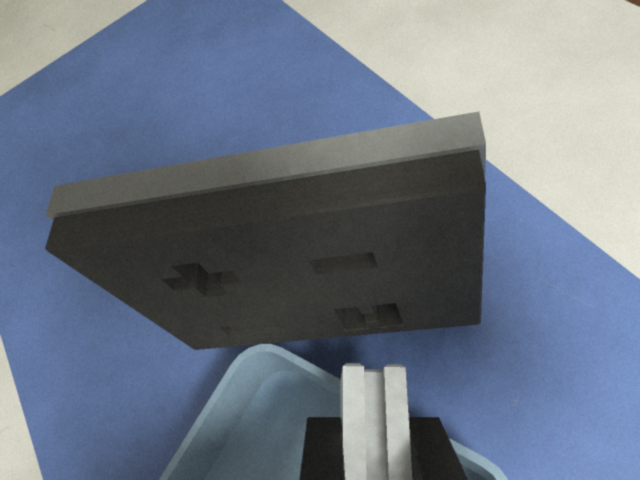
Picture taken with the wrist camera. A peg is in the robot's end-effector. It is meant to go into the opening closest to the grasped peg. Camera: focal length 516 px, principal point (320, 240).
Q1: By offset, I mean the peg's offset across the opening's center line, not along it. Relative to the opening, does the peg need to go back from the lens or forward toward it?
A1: Back from the lens, 2 mm.
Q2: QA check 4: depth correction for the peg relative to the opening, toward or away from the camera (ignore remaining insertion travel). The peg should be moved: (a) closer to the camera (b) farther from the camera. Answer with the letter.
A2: b
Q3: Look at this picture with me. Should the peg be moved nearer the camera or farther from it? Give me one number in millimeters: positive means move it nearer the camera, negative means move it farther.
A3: -2 mm
